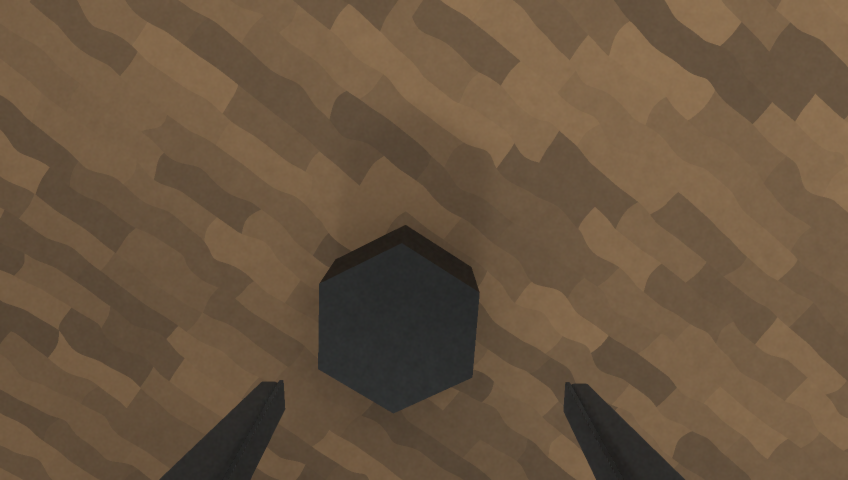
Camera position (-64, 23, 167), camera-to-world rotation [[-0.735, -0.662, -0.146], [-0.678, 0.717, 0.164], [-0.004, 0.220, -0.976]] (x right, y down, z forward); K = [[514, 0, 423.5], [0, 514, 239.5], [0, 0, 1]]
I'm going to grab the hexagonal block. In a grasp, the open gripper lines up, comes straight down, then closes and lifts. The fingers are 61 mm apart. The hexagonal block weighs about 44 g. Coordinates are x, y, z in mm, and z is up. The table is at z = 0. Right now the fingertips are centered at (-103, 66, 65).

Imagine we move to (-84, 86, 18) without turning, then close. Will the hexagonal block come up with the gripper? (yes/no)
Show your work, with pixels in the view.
Open fingertips: (236, 321) and (434, 322)
Their height above the table: 18 mm
Way in: a finger hits the hexagonal block at (435, 322).
Answer: no

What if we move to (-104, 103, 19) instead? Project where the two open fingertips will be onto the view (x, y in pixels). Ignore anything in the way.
(251, 398) and (444, 400)

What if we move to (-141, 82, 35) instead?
(377, 459) and (588, 460)

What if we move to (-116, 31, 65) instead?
(436, 321) and (725, 323)
